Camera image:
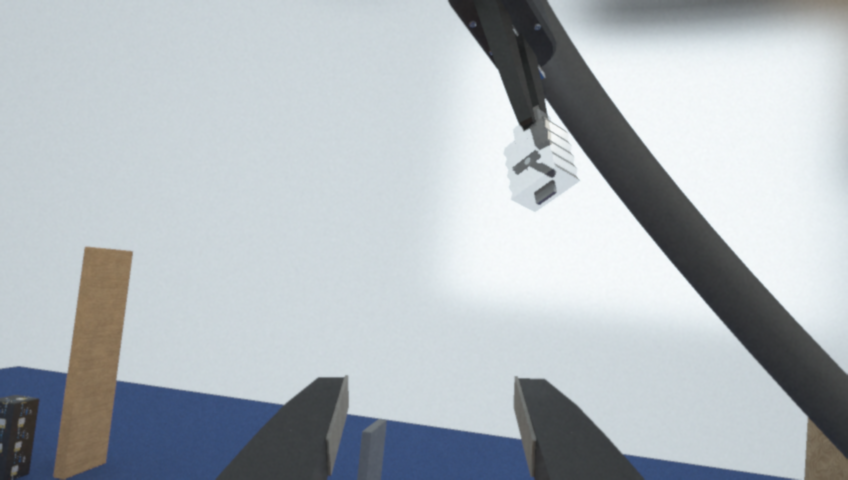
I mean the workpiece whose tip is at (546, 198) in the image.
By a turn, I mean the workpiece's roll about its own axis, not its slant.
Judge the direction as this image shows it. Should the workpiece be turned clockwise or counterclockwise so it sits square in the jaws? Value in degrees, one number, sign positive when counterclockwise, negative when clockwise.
-19
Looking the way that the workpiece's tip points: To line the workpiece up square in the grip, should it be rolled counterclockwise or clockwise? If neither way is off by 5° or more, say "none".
counterclockwise
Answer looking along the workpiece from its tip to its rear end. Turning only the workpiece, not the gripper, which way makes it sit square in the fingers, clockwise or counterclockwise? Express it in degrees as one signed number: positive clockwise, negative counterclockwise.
19
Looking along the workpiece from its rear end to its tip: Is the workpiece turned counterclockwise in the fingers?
no
